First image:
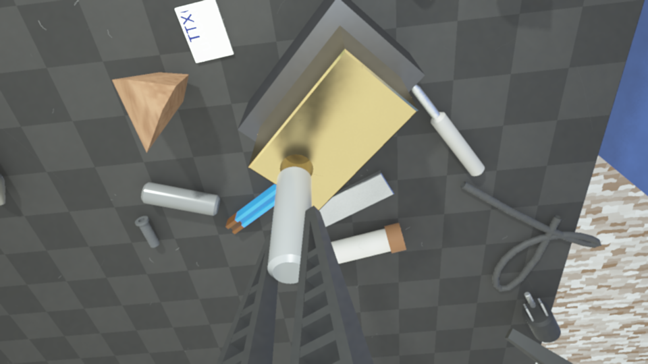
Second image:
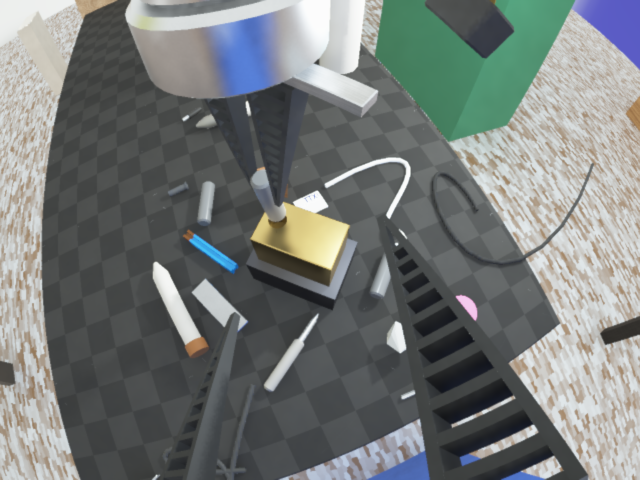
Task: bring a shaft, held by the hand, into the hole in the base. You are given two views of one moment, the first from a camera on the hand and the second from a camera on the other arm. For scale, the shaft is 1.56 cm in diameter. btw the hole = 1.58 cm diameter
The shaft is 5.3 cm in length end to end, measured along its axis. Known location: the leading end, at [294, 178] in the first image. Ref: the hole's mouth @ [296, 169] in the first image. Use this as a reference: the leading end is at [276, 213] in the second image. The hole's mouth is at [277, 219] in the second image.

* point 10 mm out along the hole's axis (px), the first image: [295, 180]
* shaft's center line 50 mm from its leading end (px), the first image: [289, 265]
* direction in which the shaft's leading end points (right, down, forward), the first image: [-0.02, -0.63, 0.78]
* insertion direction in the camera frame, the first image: [-0.01, -0.54, 0.84]
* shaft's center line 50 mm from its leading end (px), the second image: [261, 180]
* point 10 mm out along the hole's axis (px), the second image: [276, 213]
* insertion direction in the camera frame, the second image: [-0.03, 0.43, 0.90]
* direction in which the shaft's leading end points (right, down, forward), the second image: [0.07, 0.38, 0.92]
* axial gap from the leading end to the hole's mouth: 9 mm
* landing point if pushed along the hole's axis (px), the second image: [278, 219]
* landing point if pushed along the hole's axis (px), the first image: [295, 168]
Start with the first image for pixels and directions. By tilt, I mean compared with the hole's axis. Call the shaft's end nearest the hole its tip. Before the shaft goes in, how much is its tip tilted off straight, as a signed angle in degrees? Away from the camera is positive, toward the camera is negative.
-6°
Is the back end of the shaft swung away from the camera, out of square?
Yes
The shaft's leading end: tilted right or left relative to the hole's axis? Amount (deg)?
left, 1°
